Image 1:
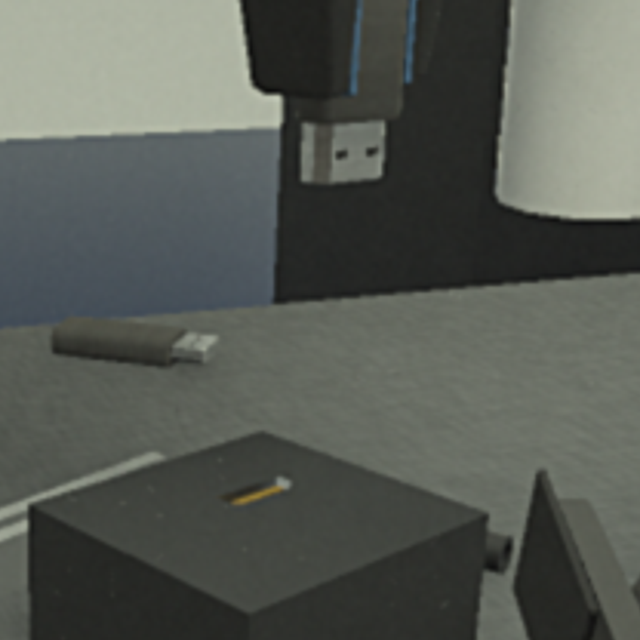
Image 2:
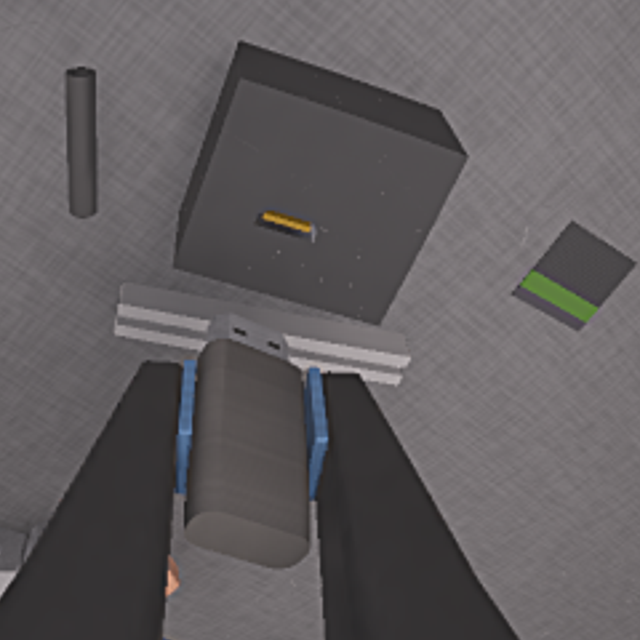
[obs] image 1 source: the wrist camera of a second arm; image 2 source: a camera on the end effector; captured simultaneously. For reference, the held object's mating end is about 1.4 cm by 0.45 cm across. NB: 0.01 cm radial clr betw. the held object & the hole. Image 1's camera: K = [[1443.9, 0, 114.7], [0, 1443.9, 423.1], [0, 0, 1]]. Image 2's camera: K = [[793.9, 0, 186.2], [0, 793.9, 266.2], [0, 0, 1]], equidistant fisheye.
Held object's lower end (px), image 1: (345, 179)
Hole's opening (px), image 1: (258, 490)
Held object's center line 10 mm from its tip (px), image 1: (348, 113)
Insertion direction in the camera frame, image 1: [-0.01, 0.94, 0.34]
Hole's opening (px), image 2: (287, 224)
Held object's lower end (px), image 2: (250, 331)
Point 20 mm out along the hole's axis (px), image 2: (292, 273)
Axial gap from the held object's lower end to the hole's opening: 5.00 cm
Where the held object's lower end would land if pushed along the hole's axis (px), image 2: (247, 192)
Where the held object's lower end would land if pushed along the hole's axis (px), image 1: (327, 482)
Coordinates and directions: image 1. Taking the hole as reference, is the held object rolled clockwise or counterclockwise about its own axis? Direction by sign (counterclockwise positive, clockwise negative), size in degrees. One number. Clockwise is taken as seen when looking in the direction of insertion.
-7
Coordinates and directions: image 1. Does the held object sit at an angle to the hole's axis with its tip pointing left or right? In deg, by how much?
Right, 1°
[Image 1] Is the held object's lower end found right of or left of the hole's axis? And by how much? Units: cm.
Right, 1.11 cm
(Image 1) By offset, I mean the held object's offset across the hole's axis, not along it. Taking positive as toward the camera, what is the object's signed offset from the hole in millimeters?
-5.3 mm
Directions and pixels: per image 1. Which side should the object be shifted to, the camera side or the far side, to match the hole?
The camera side, 5.3 mm.
